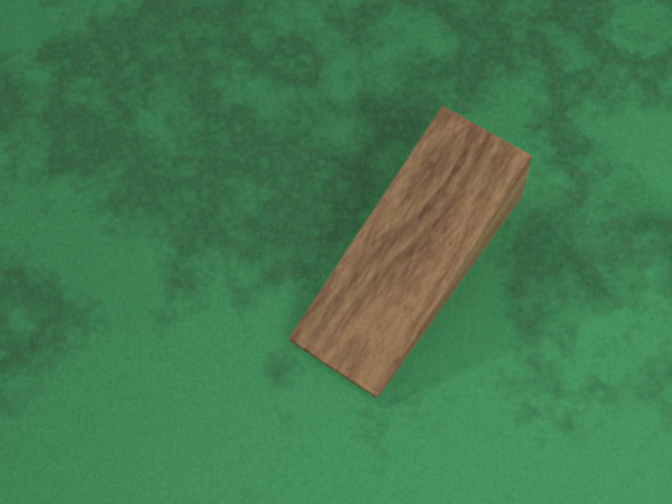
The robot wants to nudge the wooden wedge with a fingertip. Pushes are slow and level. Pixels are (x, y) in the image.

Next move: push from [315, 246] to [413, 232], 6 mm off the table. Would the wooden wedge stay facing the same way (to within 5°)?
No.
